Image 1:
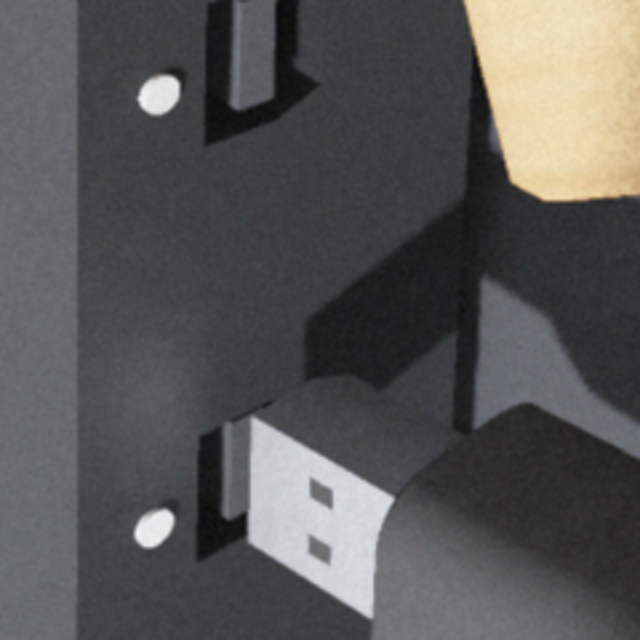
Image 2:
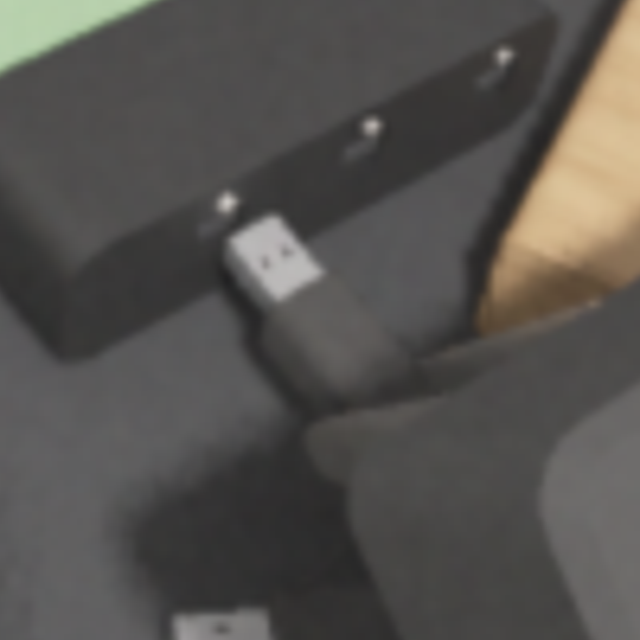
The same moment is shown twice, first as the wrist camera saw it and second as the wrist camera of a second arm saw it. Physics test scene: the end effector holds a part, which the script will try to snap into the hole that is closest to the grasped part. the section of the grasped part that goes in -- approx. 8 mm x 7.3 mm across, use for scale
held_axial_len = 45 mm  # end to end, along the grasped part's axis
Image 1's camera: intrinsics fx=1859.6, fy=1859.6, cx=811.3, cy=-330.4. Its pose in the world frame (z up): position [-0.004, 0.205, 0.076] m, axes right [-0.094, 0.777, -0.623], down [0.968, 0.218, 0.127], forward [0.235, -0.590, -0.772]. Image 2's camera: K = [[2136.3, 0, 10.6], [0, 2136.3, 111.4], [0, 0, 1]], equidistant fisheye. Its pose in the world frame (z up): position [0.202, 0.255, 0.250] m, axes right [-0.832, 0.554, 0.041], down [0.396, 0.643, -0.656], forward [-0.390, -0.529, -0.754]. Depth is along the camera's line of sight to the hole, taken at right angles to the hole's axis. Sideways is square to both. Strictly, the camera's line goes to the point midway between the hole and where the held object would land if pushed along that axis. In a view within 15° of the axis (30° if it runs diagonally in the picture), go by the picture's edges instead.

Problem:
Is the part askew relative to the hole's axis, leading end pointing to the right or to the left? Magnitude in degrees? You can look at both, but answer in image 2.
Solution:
3 degrees right
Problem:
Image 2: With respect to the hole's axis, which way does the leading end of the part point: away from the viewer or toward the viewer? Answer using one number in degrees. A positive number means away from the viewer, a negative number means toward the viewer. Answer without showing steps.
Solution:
-6
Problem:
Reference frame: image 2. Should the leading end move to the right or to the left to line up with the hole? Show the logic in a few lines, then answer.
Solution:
Leading end at (245, 240), hole at (220, 231)
Gap along the axis ≈ 2.6 mm
Pushed straight in, it lands at (234, 228)
Its miss has a component of 12.7 px to the right
Scale that way ≈ 7.2 px/mm
Offset = 12.7 / 7.2 = 1.8 mm
=> Left
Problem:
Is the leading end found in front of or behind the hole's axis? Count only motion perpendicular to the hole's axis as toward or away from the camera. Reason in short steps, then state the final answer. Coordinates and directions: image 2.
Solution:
Image 2: leading end at (245, 240), hole at (220, 231)
Image 1: leading end at (297, 445), hole at (254, 470)
Let g be the gap along the axis, d the offset away from image 2's camera, and s the offset to the right in image 2
s ≈ 1.8 mm
In image 2 it looks 3.3 mm out along the axis: 0.9 g + 0.44 d = 3.3
In image 1 it looks -2.3 mm across the axis (down is positive): -0.99 d - 0.14 s = -2.3
Solving: g = 2.7 mm, d = 2.1 mm
=> Behind
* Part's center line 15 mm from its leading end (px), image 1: (496, 560)
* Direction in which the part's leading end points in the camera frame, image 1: [-0.84, -0.20, 0.50]
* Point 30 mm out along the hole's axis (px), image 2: (355, 382)
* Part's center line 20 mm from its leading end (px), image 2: (332, 348)
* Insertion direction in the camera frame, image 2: [-0.55, -0.64, 0.53]
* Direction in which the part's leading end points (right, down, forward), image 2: [-0.55, -0.71, 0.44]
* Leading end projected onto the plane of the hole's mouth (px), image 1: (269, 424)
